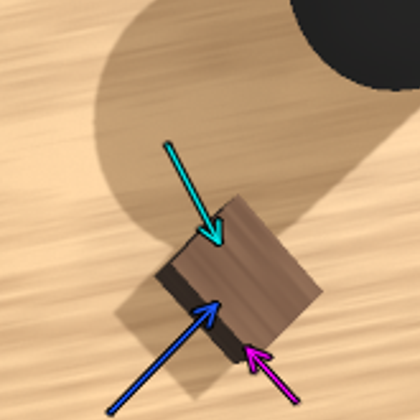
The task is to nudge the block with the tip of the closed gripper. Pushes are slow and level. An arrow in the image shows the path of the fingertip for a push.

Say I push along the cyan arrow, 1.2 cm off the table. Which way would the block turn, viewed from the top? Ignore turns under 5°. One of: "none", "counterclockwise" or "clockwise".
none
